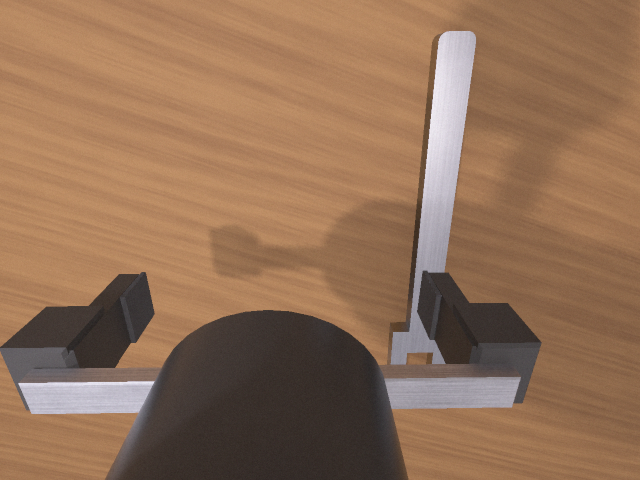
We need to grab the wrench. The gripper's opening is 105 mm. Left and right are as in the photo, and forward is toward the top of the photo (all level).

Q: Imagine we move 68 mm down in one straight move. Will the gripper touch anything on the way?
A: No

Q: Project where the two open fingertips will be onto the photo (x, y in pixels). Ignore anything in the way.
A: (199, 227) and (387, 226)

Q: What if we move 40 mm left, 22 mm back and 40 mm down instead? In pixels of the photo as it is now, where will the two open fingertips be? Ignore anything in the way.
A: (110, 289) and (316, 287)

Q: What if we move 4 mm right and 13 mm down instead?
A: (173, 276) and (421, 275)

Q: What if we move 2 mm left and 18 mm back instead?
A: (155, 331) and (410, 329)

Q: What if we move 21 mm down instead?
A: (169, 267) and (406, 266)

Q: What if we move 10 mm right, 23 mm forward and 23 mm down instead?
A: (187, 217) and (434, 216)

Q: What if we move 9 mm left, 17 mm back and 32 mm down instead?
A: (165, 286) and (380, 285)

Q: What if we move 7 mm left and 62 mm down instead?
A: (182, 231) and (376, 231)
